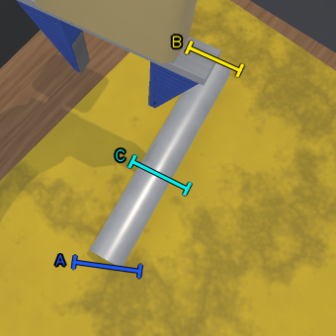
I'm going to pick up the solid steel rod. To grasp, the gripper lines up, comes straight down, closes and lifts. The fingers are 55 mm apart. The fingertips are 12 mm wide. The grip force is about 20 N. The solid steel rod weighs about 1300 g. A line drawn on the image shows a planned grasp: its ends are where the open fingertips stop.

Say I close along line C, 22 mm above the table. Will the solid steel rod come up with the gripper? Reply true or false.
false
